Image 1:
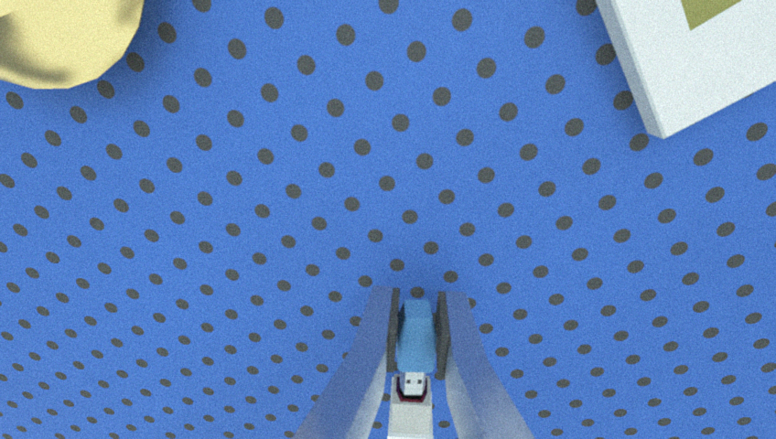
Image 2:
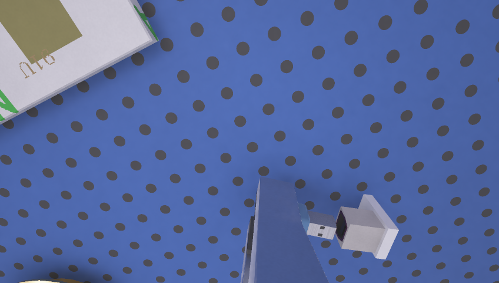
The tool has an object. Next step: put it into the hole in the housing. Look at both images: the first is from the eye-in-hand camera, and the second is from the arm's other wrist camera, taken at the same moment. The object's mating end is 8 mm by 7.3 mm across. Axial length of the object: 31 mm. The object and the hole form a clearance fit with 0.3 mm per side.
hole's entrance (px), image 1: [411, 389]
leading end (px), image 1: [412, 386]
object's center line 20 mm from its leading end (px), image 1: [415, 337]
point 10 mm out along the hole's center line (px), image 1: [412, 368]
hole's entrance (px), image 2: [340, 226]
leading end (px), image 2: [332, 228]
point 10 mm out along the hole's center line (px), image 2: [318, 223]
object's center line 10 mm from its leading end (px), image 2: [309, 223]
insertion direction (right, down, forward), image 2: [0.99, 0.15, 0.06]
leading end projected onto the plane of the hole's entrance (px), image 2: [342, 230]
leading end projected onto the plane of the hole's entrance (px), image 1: [412, 394]
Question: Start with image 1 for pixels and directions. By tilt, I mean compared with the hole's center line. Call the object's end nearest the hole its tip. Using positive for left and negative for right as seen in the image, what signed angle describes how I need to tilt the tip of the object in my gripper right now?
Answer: -2°
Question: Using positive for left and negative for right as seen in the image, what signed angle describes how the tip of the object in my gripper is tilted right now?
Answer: 2°
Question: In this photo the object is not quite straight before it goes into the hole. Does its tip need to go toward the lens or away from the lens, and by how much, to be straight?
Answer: Away from the lens, 4°
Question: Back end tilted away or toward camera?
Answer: away
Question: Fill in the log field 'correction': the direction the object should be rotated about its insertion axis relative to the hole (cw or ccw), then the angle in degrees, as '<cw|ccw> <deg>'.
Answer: cw 4
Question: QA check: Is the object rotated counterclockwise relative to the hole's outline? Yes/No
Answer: Yes
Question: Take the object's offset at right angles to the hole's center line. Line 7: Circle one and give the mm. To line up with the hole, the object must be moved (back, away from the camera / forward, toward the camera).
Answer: Back, away from the camera, 2.2 mm
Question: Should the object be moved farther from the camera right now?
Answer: Yes
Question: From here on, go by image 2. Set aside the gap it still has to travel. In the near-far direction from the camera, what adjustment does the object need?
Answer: Move it farther from the camera.
